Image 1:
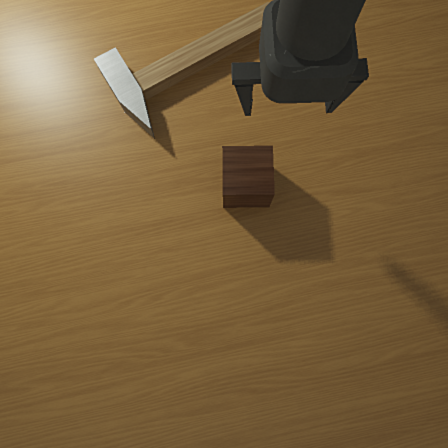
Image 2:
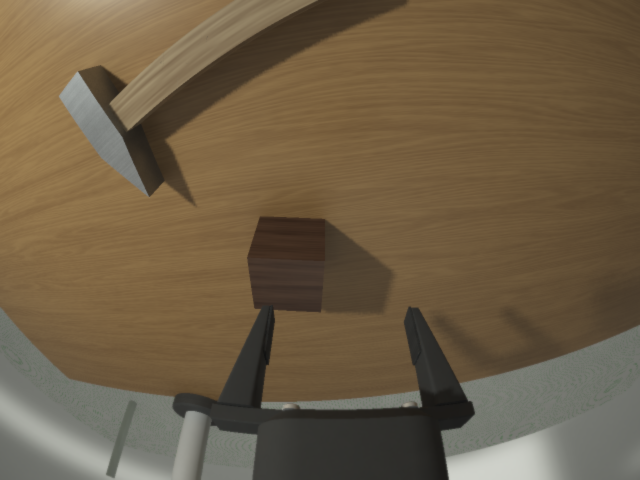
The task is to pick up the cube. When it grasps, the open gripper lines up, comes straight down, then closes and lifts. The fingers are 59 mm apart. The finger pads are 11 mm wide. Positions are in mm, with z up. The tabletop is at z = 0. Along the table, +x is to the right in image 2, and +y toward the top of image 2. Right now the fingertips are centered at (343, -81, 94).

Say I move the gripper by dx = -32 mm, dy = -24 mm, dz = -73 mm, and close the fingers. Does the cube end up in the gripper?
Yes

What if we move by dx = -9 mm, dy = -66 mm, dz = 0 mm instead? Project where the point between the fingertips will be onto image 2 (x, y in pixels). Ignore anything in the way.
(319, 383)

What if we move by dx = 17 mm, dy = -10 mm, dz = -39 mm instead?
(367, 271)
